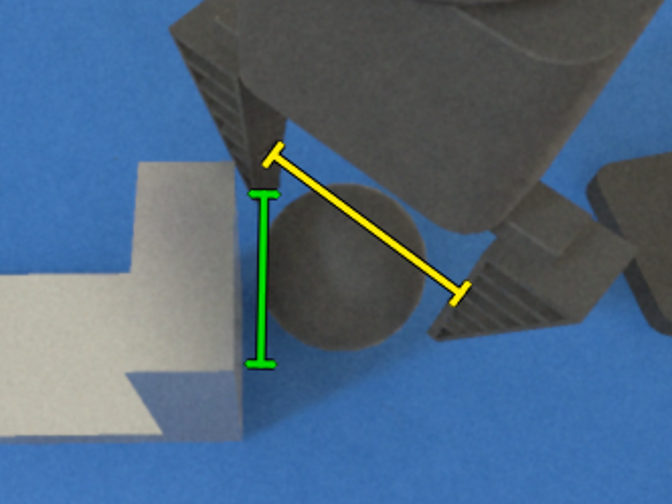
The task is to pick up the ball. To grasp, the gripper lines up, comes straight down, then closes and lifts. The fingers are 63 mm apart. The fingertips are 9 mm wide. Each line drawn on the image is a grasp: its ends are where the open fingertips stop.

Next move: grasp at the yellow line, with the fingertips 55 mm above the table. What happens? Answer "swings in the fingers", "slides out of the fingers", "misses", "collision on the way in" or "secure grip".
misses
